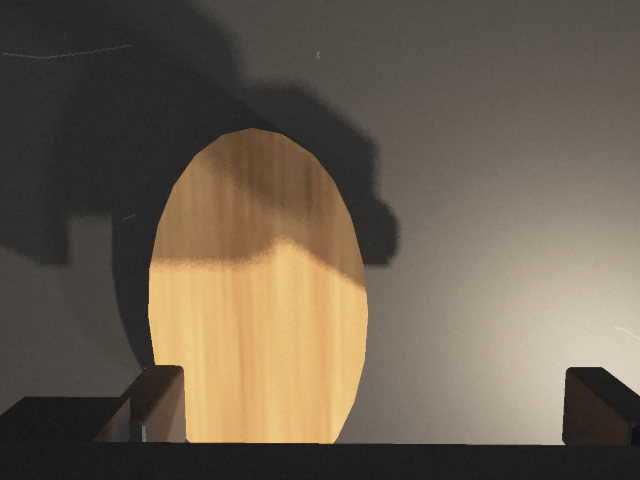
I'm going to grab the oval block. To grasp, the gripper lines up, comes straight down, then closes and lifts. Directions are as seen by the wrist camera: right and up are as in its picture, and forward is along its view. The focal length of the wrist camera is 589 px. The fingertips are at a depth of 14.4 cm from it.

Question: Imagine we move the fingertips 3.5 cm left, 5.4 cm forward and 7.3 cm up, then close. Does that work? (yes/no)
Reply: no
